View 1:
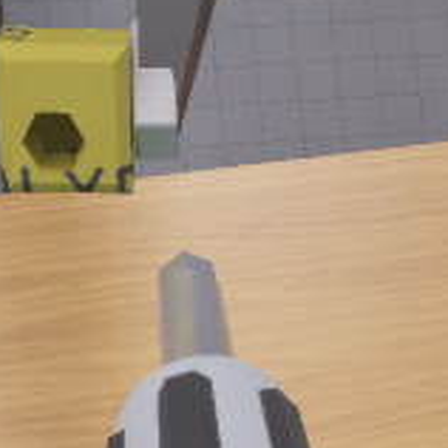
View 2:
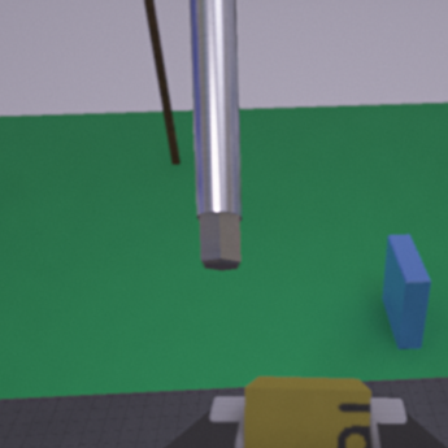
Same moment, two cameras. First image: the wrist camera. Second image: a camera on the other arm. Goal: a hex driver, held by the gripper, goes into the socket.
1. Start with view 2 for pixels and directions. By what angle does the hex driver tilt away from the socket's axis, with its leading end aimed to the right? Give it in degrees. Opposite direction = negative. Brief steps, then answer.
Leading end at [221, 266]
50 mm back along its center line: [213, 14]
If it were straight, that would be at [224, 22]
The difference has a component of 10.4 px to the left
At about 4.88 px/mm, that's 10.4 / 4.88 = 2.1 mm
Its tail end leans asin(2.1 / 50) = 2° that way, so its leading end points to the right
Answer: 2

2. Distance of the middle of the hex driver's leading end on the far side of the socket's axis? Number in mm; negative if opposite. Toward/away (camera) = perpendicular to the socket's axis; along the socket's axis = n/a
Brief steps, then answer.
View 2: leading end at [221, 266], socket at [317, 383]
View 1: leading end at [188, 280], socket at [54, 142]
Let g be the gap along the axis, d the offset away from view 2's camera, and s the offset to the right in view 2
s ≈ -20.1 mm
In view 2 it looks 24.4 mm out along the axis: 1.0 g - 0.07 d - 0.01 s = 24.4
In view 1 it looks 10.2 mm out along the axis: 0.25 g + 0.84 d + 0.47 s = 10.2
Solving: g = 25.3 mm, d = 15.9 mm
Answer: 15.9

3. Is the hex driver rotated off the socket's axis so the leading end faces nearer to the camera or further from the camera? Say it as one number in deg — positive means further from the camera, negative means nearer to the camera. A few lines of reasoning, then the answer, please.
Leading end at [221, 266]
50 mm back along its center line: [213, 14]
If it were straight, that would be at [224, 22]
The difference has a component of 8.3 px nearer to the camera
At about 3.46 px/mm, that's 8.3 / 3.46 = 2.4 mm
Its tail end leans asin(2.4 / 50) = 3° that way, so its leading end points further from the camera
Answer: 3

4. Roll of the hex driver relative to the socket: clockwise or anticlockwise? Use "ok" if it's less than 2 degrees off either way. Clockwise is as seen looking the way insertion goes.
Clockwise

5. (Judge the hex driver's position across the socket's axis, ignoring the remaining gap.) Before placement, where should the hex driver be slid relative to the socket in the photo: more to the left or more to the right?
It should be slid more to the right.

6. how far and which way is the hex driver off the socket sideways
20.1 mm left
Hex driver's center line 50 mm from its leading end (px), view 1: [203, 403]
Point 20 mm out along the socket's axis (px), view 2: [320, 278]
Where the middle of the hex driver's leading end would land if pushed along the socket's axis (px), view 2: [219, 385]
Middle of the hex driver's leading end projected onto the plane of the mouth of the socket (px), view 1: [188, 229]
